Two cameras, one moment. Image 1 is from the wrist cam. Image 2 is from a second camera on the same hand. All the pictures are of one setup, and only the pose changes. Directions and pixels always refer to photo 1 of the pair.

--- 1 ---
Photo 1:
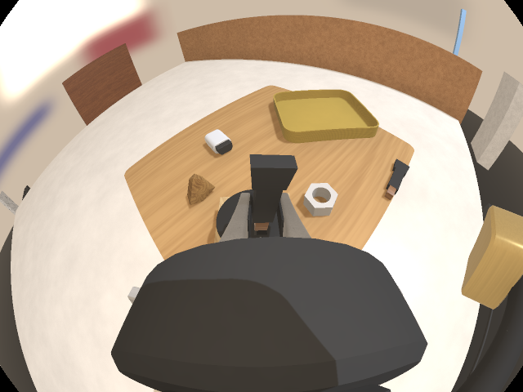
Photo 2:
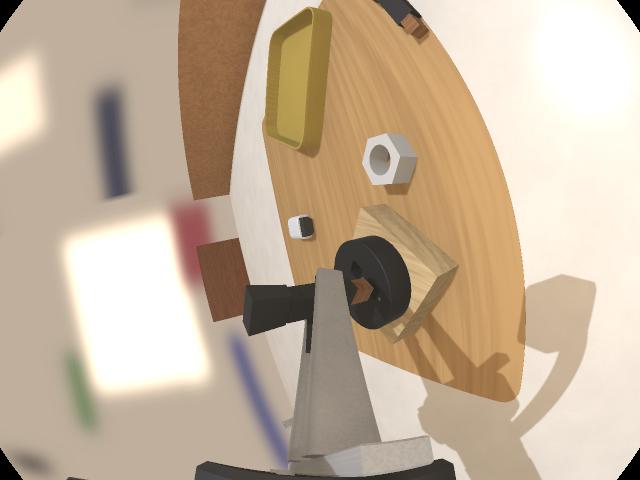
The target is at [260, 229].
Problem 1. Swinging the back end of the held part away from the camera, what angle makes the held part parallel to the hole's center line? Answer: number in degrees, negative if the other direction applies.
3
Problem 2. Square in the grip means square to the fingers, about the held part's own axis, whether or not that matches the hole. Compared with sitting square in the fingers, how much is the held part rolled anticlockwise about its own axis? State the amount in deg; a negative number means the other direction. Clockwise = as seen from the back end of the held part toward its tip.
5
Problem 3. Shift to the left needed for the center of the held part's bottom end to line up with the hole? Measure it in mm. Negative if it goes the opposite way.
0.5
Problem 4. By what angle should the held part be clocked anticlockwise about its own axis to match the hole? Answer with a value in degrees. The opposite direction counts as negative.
-5
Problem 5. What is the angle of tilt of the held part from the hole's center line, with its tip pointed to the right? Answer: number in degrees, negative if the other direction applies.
-11
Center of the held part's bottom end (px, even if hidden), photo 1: [260, 225]
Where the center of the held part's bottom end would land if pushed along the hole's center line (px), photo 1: [260, 227]

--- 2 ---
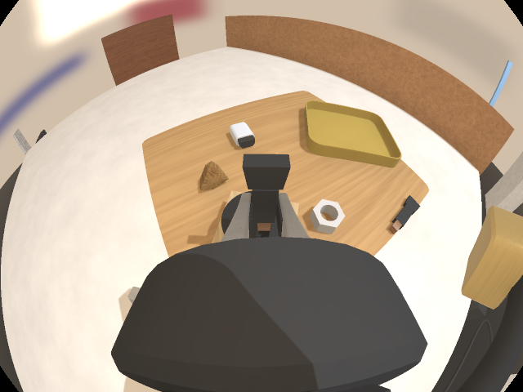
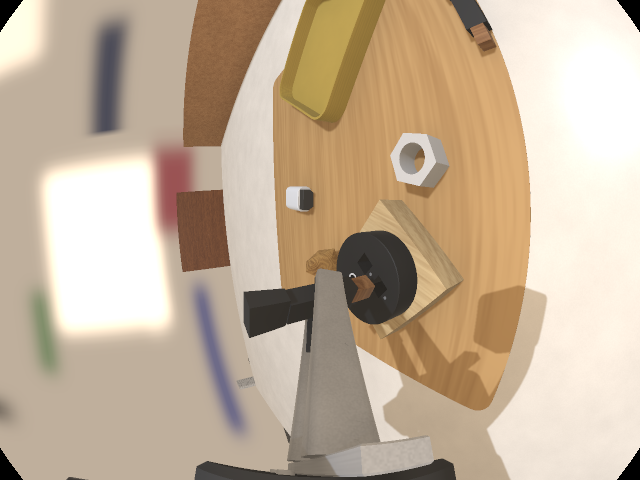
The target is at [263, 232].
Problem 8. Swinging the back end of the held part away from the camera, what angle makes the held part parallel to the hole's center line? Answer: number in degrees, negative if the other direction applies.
0
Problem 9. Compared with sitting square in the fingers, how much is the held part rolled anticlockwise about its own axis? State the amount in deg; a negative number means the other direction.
0
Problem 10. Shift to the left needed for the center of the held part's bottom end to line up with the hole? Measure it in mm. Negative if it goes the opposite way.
0.1
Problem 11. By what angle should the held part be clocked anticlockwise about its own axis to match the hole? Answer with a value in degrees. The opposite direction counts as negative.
-13
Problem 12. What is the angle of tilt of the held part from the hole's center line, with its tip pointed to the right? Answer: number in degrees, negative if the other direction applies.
0
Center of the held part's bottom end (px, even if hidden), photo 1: [263, 225]
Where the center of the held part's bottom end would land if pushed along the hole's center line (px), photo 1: [263, 229]

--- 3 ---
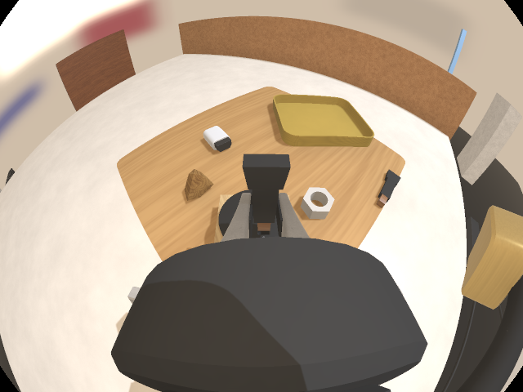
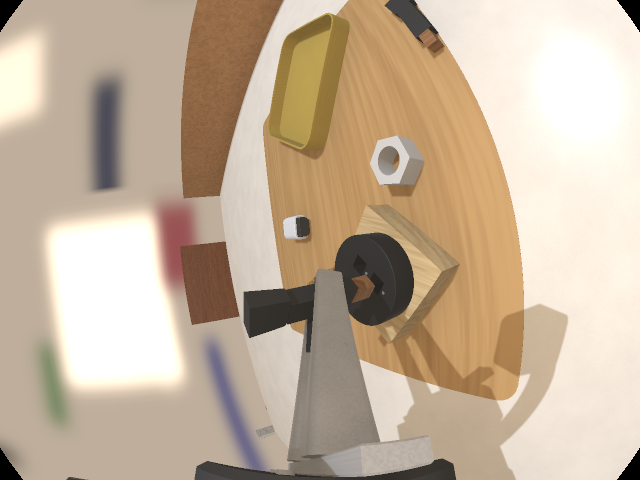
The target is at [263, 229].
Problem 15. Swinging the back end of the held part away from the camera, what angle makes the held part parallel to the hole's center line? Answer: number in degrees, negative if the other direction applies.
0
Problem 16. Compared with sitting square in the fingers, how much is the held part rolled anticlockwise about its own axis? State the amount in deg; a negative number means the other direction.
0
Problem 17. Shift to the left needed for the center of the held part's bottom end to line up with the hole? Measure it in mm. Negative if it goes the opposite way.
0.0
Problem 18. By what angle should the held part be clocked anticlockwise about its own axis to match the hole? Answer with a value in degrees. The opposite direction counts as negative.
0
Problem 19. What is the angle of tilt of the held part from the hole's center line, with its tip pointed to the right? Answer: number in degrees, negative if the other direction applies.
0
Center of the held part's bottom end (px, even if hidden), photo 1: [263, 225]
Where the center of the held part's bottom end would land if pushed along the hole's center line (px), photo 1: [263, 229]

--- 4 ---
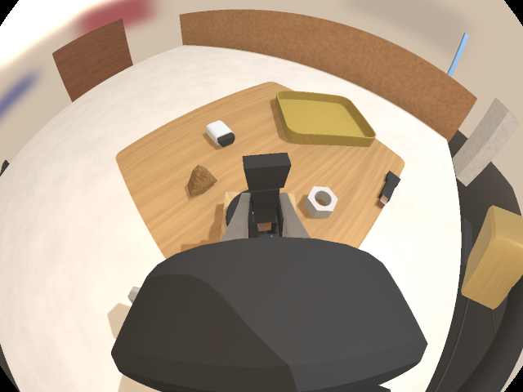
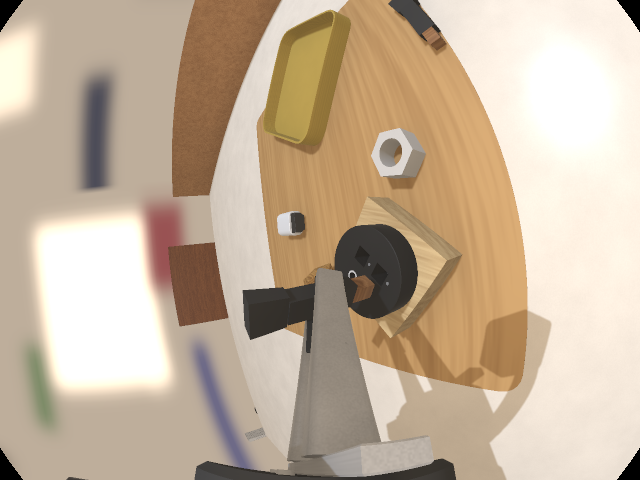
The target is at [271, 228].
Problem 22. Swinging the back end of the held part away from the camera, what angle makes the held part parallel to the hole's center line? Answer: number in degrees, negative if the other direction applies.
-2
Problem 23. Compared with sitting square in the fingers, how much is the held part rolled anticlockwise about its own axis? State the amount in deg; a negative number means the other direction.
8
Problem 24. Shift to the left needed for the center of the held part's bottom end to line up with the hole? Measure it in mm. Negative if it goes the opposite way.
-6.5
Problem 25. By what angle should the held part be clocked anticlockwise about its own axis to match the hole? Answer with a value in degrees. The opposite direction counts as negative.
-8
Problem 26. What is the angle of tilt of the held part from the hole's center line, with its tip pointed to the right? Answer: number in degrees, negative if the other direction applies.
3
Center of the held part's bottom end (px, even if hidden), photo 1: [263, 225]
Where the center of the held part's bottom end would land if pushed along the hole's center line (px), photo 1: [263, 228]

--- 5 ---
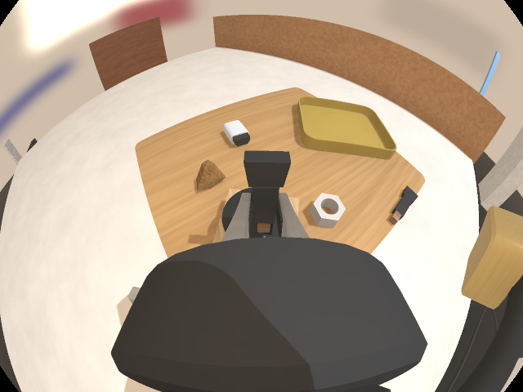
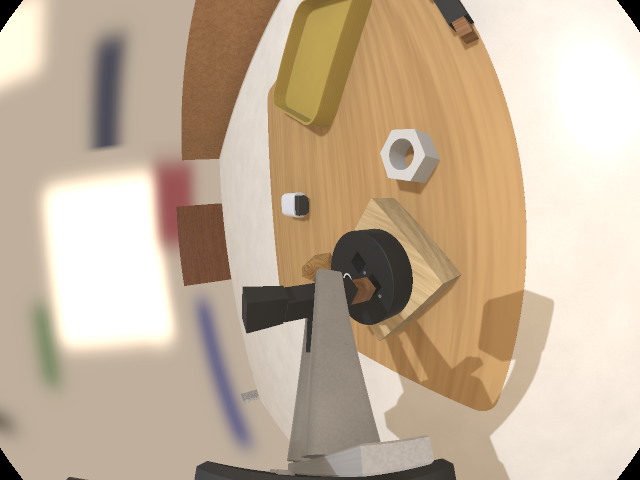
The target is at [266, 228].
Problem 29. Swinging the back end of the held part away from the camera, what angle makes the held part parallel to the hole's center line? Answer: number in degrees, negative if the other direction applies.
-3
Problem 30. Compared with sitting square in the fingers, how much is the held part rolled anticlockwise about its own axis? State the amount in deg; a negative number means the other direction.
0
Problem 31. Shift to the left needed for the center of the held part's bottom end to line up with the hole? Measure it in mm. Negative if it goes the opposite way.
-2.2
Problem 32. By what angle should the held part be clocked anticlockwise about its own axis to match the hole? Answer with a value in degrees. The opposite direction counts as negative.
-9
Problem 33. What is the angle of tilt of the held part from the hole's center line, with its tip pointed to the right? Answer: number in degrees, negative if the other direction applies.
0
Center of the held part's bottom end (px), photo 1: [263, 227]
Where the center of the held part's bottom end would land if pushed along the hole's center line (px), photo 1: [263, 228]

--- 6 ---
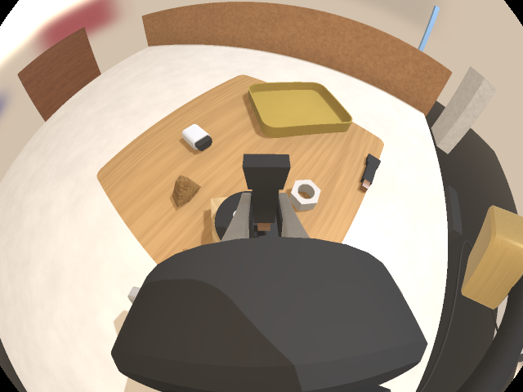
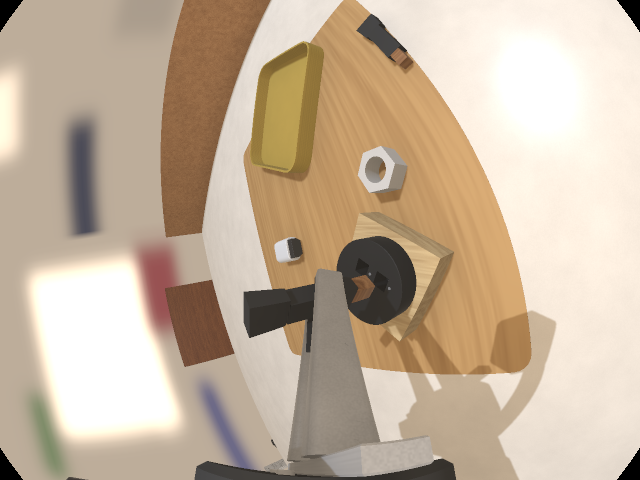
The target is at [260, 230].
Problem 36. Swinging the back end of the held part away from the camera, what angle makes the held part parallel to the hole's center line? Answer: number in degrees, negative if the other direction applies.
-5
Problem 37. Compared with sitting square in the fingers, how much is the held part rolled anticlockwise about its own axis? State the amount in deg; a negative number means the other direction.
0
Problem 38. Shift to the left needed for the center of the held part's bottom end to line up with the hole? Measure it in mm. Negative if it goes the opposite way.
2.6
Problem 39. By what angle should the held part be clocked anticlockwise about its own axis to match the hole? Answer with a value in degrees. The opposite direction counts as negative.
9
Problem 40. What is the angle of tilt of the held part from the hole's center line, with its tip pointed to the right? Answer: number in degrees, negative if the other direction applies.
3
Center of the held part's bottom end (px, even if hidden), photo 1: [263, 225]
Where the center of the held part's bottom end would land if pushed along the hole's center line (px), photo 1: [262, 231]
